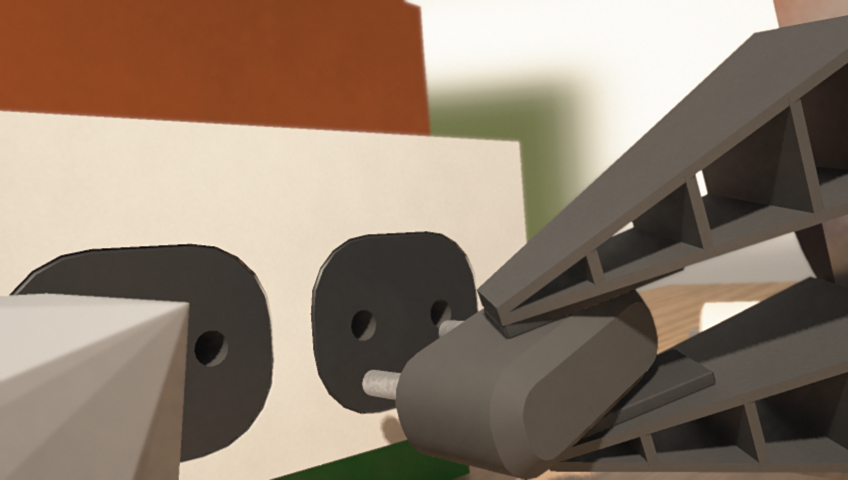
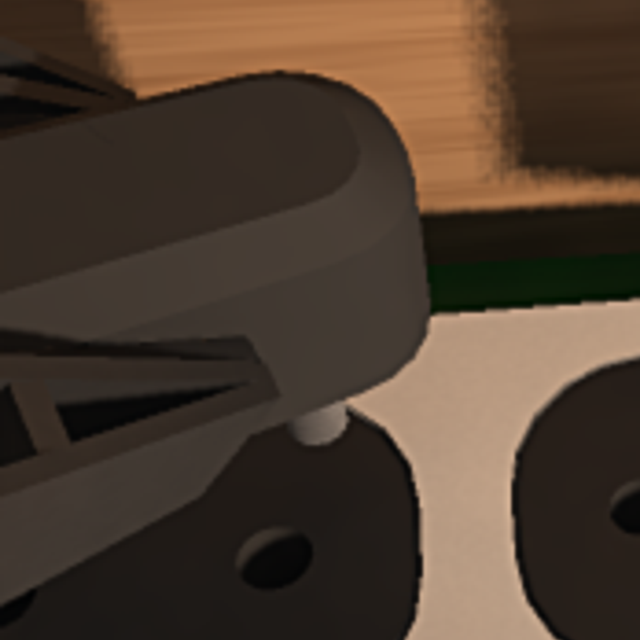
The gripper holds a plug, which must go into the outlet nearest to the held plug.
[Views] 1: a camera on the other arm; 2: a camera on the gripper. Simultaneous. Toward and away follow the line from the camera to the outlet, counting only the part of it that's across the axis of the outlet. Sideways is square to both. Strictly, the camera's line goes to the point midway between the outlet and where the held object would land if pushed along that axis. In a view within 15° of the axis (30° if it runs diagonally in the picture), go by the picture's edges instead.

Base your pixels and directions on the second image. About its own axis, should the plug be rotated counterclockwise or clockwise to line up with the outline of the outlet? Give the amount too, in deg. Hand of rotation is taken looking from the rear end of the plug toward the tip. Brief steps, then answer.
Across its tip, its midline runs from [17, 536] to [344, 414]
Matched to the outlet, that would run from [11, 491] to [354, 453]
So it's rolled about 20° counterclockwise
Final answer: 20 deg clockwise
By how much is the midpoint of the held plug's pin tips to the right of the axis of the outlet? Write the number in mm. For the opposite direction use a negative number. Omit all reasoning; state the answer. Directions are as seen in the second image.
6.6
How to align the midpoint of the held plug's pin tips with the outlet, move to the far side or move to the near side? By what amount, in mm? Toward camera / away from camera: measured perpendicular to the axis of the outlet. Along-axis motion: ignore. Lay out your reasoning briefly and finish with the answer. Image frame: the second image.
The second image: tip at [190, 471], outlet at [138, 577]
The first image: tip at [410, 356], outlet at [403, 319]
Let g be the gap along the axis, d the offset away from the second image's camera, and s the offset to the right in the second image
s ≈ 6.6 mm
In the second image it looks 5.5 mm out along the axis: 0.4 g + 0.91 d - 0.05 s = 5.5
In the first image it looks 1.4 mm out along the axis: 0.63 g + 0.42 d - 0.65 s = 1.4
Solving: g = 6.7 mm, d = 3.4 mm
Final answer: 3.4 mm to the near side
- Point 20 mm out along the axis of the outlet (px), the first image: [478, 322]
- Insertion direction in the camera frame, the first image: [-0.65, 0.06, 0.75]
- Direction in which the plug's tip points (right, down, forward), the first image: [-0.65, 0.05, 0.76]
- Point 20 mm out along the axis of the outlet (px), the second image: [72, 482]
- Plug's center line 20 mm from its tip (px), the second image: [136, 359]
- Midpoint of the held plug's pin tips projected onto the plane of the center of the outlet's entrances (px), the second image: [206, 501]
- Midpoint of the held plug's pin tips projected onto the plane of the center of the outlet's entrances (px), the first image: [387, 353]
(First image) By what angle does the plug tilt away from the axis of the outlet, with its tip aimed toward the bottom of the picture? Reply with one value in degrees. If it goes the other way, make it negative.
0
